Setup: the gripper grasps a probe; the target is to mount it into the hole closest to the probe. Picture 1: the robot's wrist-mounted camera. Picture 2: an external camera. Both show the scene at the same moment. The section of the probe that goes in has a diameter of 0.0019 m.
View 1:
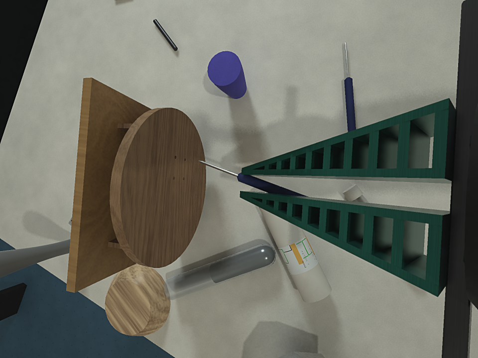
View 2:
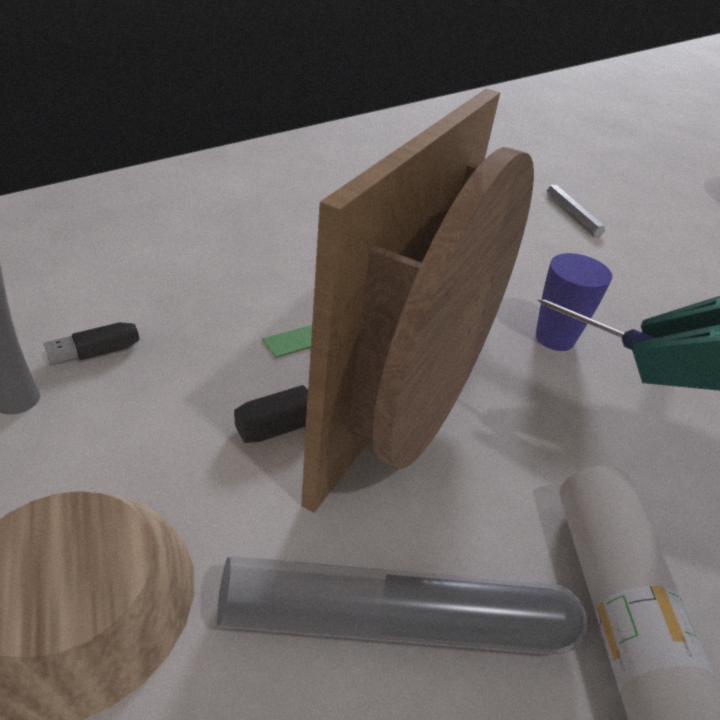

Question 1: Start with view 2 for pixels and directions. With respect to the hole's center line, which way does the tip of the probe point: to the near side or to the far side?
far side
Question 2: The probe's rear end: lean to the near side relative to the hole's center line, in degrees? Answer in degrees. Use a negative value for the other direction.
18
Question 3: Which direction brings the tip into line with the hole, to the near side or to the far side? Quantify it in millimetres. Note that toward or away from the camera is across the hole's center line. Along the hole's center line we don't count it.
1.2 mm to the far side
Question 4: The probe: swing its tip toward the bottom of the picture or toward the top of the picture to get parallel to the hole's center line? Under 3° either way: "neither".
neither
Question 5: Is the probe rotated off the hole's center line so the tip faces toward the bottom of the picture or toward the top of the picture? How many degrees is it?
2° up
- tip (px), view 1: (198, 160)
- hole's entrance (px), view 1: (175, 157)
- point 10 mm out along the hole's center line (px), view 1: (187, 157)
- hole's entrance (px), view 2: (492, 279)
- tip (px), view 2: (537, 299)
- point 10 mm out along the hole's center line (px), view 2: (517, 288)
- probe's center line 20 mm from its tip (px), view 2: (587, 320)
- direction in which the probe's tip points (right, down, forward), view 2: [-0.70, -0.42, 0.57]
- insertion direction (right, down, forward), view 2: [-0.87, -0.38, 0.31]
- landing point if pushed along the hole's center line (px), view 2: (490, 282)
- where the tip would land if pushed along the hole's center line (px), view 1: (175, 159)
